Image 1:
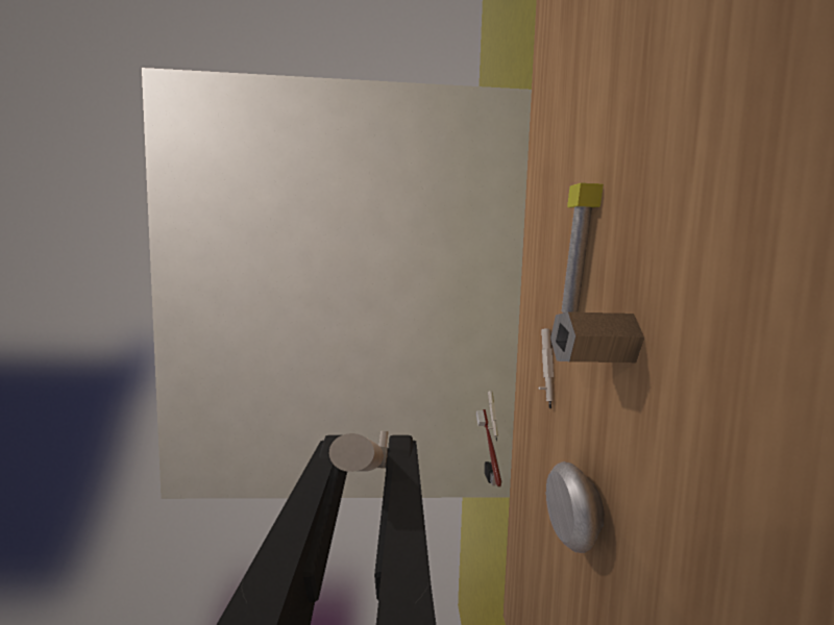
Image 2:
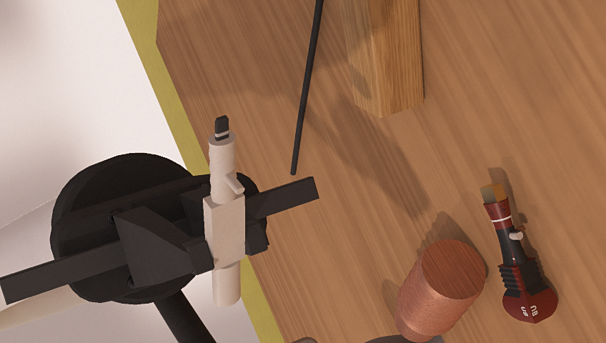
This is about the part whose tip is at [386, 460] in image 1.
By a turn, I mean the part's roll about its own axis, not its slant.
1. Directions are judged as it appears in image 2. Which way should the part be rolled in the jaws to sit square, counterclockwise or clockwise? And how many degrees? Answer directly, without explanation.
5 degrees clockwise

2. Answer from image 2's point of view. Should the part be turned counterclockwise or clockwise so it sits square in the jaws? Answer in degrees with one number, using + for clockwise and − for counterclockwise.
5
